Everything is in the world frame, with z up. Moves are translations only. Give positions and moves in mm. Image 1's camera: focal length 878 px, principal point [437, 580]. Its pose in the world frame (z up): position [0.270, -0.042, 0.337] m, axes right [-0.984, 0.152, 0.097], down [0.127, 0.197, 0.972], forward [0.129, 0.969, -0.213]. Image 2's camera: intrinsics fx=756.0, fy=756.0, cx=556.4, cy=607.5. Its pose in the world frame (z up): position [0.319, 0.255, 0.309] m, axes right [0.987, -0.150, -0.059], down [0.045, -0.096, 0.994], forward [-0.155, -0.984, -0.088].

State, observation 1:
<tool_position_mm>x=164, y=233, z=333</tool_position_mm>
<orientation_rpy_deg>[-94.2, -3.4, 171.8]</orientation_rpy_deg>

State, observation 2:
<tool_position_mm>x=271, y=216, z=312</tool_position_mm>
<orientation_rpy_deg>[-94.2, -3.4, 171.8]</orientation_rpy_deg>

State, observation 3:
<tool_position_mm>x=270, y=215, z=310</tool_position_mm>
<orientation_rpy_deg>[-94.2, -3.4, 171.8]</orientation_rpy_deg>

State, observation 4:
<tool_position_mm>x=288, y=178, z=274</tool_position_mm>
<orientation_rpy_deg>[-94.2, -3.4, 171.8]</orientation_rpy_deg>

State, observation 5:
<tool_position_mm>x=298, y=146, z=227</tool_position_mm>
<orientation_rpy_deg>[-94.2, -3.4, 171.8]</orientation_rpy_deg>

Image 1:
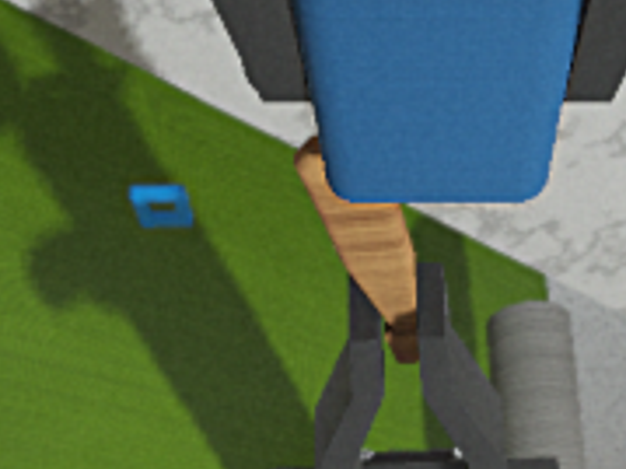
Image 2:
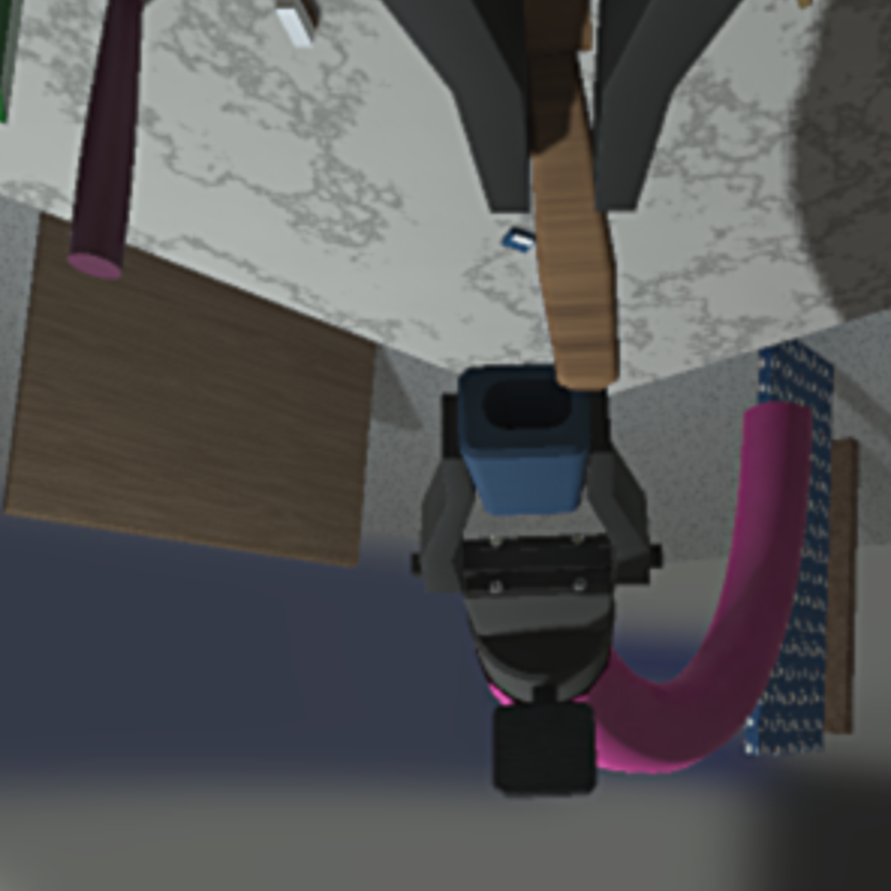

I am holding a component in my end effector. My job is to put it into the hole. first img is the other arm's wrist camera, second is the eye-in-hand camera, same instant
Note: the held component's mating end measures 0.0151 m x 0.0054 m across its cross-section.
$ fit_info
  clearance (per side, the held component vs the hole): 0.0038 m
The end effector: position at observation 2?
x=271, y=216, z=312

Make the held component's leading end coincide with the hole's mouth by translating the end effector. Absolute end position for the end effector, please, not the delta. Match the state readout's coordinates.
x=282, y=143, z=231

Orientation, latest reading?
[-94.2, -3.4, 171.8]
